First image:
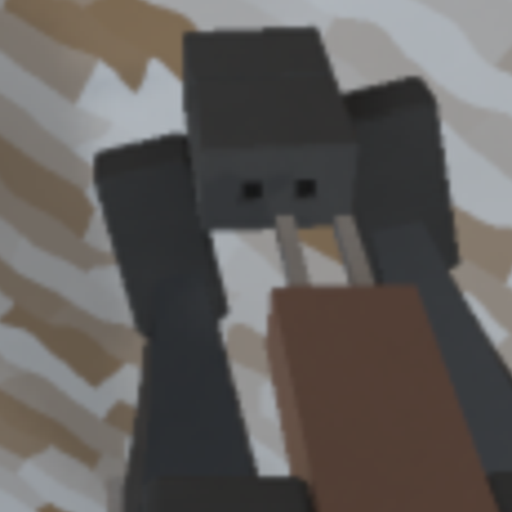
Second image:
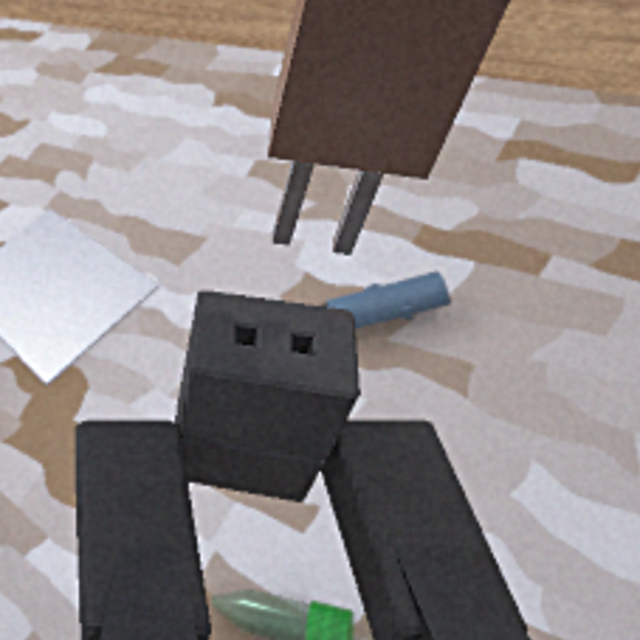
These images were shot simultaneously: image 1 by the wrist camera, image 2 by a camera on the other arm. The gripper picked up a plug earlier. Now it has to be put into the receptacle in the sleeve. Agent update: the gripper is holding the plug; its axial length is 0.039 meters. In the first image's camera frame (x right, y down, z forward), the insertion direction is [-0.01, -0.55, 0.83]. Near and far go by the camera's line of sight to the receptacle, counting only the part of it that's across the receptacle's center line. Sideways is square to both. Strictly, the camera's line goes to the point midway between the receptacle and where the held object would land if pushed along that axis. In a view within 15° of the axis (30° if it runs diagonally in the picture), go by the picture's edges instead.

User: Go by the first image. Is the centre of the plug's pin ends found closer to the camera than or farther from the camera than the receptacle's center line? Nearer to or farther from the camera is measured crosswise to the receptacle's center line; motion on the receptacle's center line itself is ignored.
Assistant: Closer

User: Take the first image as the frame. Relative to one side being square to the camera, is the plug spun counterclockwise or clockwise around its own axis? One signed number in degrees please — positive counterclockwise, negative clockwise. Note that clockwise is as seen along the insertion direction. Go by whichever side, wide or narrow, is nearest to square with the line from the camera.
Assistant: -18
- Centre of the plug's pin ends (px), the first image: (313, 223)
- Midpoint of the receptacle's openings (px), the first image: (279, 191)
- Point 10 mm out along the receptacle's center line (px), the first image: (296, 258)
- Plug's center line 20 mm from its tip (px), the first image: (360, 392)
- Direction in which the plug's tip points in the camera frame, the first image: [-0.01, -0.55, 0.83]
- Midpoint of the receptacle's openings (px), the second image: (274, 338)
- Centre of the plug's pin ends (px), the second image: (311, 242)
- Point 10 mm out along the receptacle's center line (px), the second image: (296, 271)
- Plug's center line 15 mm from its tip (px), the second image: (356, 108)
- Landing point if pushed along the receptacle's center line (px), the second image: (288, 309)
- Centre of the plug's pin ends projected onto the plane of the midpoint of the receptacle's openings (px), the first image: (295, 158)

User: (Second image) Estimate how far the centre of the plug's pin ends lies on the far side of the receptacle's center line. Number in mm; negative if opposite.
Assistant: 3.9

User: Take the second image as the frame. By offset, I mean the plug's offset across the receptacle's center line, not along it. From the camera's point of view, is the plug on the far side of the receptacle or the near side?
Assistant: The far side
